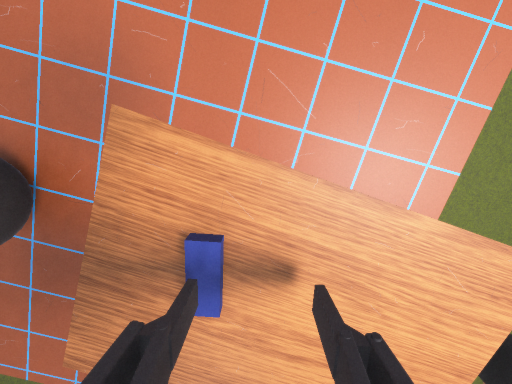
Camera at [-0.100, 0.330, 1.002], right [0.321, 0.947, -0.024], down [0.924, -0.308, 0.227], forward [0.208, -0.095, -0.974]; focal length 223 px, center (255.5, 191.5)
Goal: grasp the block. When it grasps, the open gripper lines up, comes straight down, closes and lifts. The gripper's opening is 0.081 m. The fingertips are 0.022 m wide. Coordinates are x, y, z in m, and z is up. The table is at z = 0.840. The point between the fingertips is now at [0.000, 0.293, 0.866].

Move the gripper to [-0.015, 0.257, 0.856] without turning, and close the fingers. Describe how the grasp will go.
The fingers miss it, and close on air.

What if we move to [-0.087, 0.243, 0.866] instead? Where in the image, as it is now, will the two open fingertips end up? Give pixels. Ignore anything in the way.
[77, 201] and [202, 206]

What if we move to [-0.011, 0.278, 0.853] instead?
[179, 275] and [286, 280]

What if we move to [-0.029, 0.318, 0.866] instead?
[217, 247] and [339, 252]

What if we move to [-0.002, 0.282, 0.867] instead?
[183, 296] and [298, 301]

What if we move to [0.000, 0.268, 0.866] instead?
[166, 301] and [279, 307]

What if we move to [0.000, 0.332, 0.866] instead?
[250, 277] and [369, 282]
